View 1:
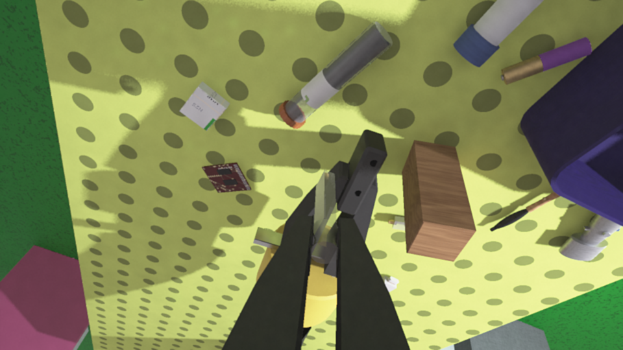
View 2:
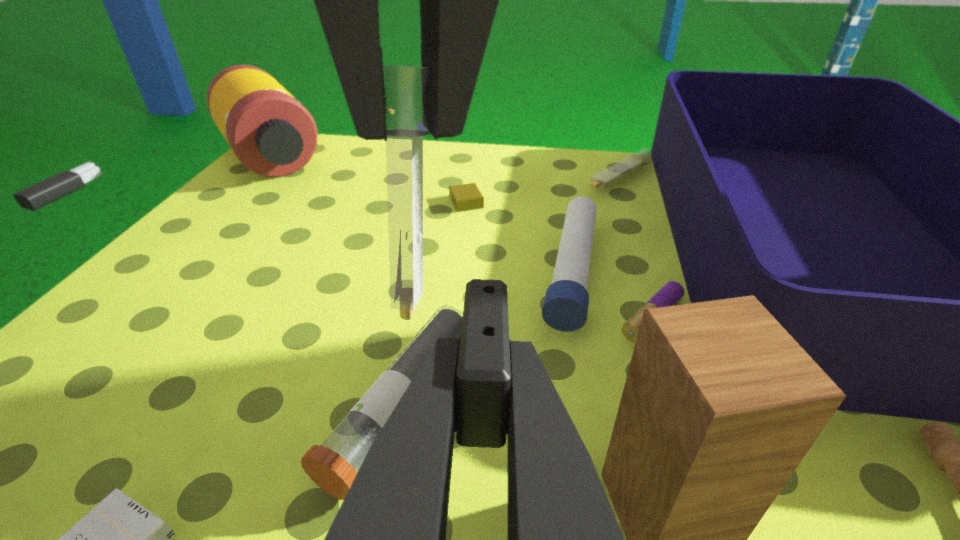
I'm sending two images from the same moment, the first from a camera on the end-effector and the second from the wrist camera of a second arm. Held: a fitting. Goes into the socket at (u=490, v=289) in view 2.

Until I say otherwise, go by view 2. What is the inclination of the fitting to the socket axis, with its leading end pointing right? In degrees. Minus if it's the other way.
-1
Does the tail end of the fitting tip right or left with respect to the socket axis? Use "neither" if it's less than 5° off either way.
neither
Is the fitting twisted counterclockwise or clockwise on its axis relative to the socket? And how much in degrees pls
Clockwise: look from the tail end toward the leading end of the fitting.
Unclear from this view: somewhere between 11° clockwise and 19° counterclockwise. A closer look or another angle would help.
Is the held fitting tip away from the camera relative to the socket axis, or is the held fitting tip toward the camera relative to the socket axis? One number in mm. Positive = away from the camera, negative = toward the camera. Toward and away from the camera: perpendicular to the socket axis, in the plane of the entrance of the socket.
-16
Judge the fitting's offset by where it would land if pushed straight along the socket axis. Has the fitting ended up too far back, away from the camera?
No
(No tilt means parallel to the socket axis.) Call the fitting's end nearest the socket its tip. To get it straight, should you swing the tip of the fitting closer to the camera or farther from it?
farther
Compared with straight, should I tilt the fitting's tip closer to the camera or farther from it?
Farther from the camera.
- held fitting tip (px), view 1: (325, 175)
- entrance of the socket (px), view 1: (373, 163)
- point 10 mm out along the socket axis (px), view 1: (375, 172)
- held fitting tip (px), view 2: (407, 316)
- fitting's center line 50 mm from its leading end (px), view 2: (405, 137)
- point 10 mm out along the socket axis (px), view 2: (491, 261)
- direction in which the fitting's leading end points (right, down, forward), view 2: [-0.04, 0.92, 0.38]
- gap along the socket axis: 0 mm
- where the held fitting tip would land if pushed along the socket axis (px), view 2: (407, 317)
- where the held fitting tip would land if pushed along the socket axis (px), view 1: (325, 175)
